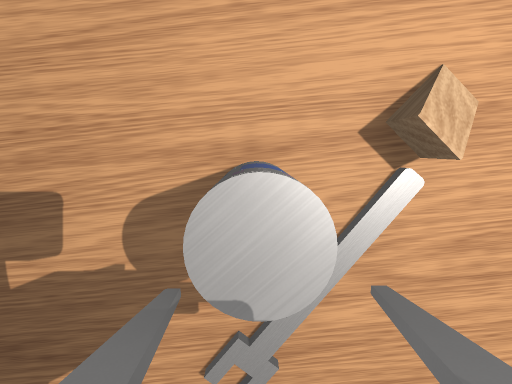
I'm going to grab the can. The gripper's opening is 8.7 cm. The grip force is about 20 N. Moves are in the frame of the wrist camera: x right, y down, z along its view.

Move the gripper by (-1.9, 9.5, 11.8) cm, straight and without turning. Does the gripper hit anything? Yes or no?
No

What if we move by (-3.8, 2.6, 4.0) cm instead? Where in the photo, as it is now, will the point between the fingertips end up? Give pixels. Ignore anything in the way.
(205, 314)

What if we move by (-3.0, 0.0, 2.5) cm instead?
(217, 276)

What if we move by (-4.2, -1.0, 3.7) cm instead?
(198, 253)

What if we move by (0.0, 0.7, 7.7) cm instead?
(269, 266)

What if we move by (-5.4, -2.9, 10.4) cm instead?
(198, 212)

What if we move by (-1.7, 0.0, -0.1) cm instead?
(237, 291)

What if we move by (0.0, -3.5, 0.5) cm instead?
(275, 212)

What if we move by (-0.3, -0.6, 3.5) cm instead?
(266, 261)
